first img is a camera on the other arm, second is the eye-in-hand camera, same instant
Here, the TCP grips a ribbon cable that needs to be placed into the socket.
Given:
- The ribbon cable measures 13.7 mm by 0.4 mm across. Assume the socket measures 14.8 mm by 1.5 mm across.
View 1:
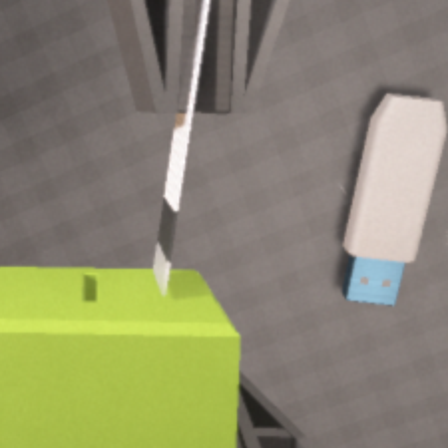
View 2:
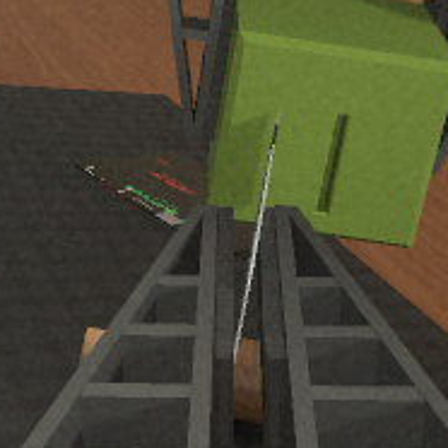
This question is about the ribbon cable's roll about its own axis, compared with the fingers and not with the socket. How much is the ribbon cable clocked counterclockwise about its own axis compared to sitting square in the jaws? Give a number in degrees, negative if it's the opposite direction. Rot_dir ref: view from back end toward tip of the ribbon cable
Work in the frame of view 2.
-10

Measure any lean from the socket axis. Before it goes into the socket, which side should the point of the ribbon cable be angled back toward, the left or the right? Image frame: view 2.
It should be angled back toward the left.

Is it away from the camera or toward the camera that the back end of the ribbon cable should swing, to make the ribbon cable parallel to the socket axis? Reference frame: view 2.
Away

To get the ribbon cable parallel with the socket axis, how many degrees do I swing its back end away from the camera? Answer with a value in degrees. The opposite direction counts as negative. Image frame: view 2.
+2

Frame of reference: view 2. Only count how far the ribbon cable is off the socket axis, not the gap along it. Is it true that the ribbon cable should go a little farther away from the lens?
Yes

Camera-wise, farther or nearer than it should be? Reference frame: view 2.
Nearer
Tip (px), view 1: (158, 281)
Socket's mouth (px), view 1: (90, 285)
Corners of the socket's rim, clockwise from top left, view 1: (84, 272), (96, 272), (97, 300), (84, 300)
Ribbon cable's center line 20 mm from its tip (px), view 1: (182, 122)
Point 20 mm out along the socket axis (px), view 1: (92, 126)
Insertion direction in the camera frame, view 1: [-0.01, 0.99, 0.14]
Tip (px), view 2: (269, 158)
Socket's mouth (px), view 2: (332, 165)
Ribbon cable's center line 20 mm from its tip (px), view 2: (256, 235)
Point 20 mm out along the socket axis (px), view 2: (349, 248)
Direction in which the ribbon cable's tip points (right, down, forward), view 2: [0.15, -0.30, 0.94]
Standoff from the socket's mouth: 0.7 mm
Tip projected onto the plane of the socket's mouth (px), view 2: (269, 155)
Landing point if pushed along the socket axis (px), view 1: (158, 287)

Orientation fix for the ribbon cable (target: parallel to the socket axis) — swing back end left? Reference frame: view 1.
Yes
